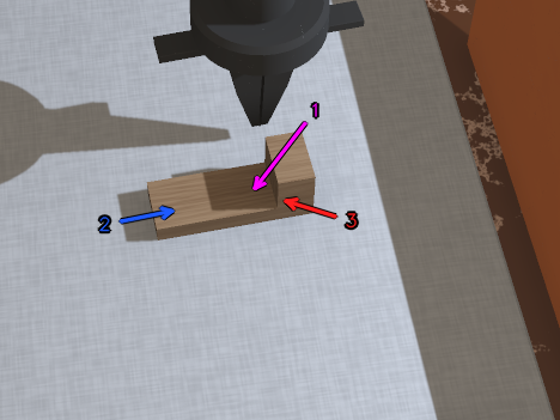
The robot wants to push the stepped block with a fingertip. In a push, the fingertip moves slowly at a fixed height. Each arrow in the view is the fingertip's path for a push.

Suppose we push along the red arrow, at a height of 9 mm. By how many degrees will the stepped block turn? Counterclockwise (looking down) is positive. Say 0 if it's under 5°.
11
